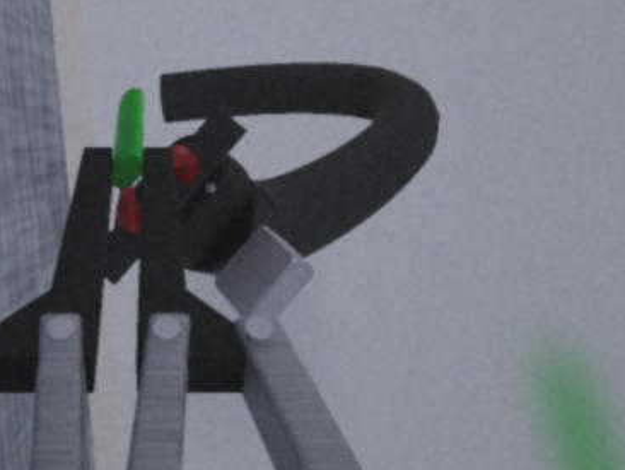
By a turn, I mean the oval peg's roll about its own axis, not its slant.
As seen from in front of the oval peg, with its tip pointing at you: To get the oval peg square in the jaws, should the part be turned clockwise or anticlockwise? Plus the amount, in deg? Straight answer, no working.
Clockwise, 29.9 degrees
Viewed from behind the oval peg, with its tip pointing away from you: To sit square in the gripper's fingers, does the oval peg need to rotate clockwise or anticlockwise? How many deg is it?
Anticlockwise, 29.9 degrees
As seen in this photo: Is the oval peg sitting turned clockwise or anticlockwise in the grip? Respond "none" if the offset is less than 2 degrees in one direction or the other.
Clockwise
